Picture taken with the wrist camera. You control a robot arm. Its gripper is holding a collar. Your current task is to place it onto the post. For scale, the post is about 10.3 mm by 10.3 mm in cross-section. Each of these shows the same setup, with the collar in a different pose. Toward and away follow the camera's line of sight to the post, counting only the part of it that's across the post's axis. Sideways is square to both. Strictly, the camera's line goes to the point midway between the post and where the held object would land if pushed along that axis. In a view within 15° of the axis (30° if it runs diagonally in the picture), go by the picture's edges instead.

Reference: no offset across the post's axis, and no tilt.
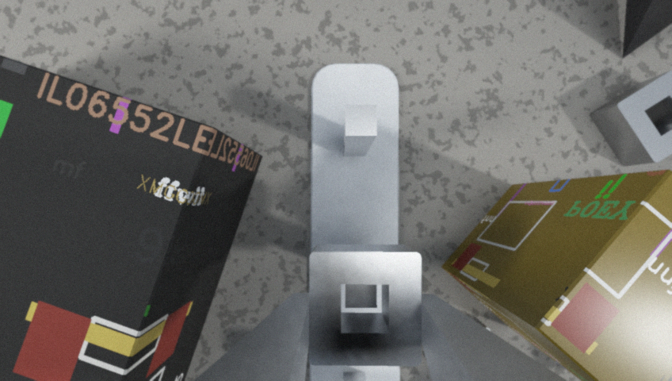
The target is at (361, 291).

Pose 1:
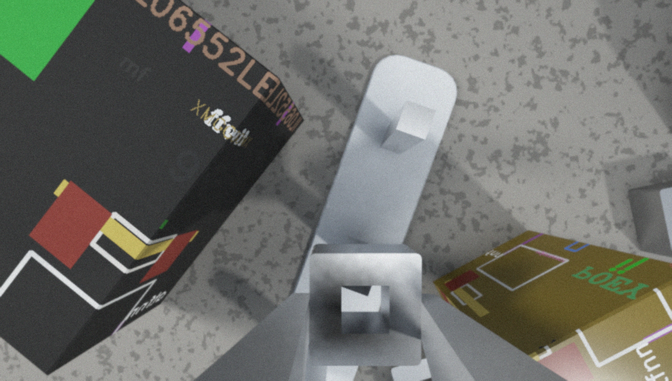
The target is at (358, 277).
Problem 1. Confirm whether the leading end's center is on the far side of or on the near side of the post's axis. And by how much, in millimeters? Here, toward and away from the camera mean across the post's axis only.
3 mm to the far side
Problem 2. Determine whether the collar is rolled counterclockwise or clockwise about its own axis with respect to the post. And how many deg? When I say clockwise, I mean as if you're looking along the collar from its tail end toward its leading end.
20° counterclockwise
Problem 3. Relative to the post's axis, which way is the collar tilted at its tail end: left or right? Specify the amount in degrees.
2° right
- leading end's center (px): (360, 291)
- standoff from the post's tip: 4 mm

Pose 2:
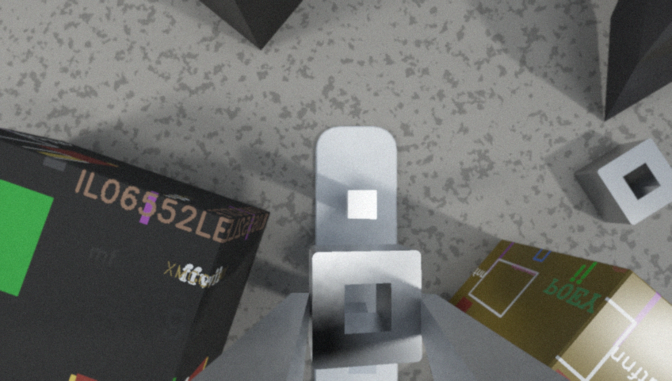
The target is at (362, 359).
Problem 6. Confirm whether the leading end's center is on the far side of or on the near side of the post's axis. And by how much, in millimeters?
28 mm to the near side
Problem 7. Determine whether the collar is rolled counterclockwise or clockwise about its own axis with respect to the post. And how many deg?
0°
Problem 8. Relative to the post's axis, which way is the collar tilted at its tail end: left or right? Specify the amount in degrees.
9° right
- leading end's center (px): (356, 292)
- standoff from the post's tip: 13 mm

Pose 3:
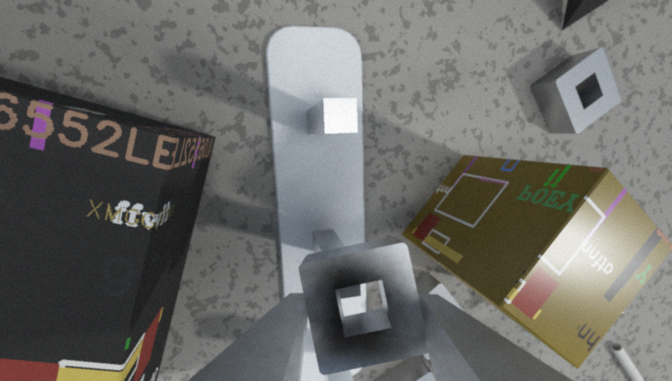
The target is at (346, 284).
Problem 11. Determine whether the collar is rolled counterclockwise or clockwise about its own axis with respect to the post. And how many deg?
9° counterclockwise
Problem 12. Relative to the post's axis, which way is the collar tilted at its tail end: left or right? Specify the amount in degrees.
6° left
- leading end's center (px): (359, 291)
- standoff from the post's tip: 6 mm

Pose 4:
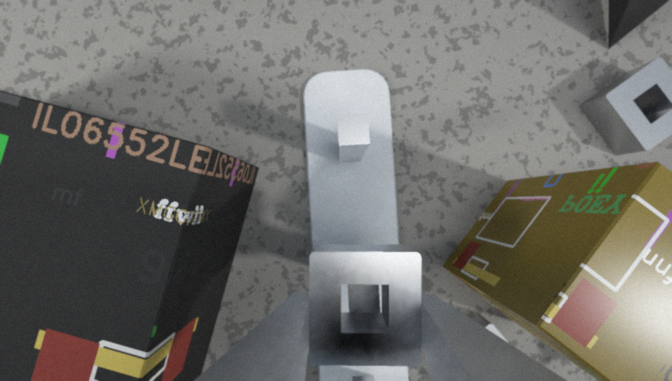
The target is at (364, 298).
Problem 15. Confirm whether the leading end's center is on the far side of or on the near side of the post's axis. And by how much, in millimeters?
3 mm to the near side
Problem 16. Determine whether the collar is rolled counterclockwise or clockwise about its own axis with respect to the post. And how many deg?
4° clockwise
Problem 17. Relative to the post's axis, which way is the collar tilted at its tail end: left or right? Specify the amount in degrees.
0°
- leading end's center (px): (361, 292)
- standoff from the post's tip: 2 mm

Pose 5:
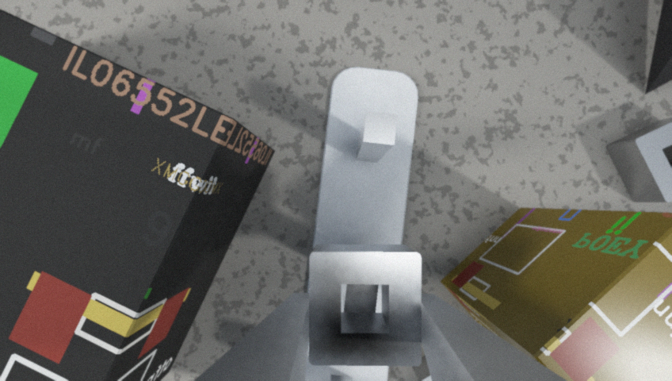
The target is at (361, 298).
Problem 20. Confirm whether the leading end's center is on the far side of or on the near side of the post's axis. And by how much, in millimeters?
2 mm to the near side
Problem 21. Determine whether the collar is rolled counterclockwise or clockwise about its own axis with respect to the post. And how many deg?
6° counterclockwise
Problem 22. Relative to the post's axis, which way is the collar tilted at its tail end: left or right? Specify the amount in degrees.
0°
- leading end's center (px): (361, 292)
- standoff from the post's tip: 0 mm

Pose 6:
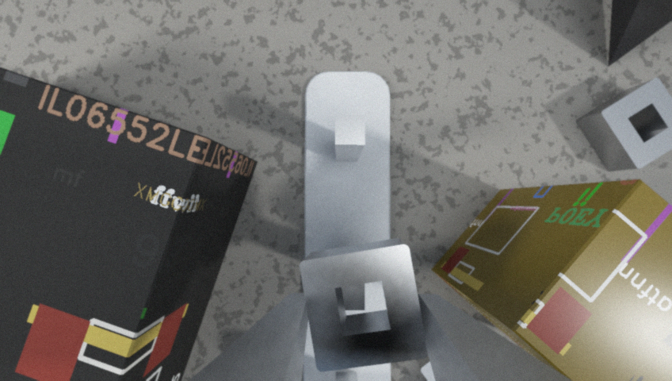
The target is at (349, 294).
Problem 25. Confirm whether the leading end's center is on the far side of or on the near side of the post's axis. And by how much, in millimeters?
1 mm to the near side
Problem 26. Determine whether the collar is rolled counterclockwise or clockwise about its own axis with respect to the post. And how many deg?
10° counterclockwise
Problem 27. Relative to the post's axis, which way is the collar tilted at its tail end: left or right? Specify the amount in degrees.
4° left
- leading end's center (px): (362, 292)
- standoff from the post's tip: 4 mm

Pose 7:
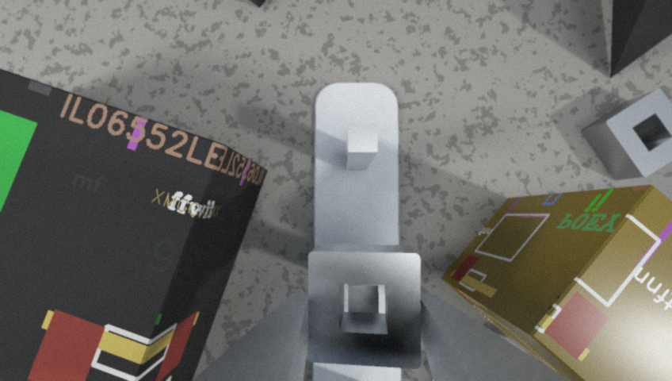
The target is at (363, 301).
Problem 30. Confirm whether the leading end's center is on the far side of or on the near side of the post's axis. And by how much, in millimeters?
4 mm to the near side
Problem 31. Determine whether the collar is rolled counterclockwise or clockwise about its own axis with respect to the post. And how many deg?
0°
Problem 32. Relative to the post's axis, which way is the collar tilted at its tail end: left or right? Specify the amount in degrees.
6° left
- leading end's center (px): (364, 292)
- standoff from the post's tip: 4 mm
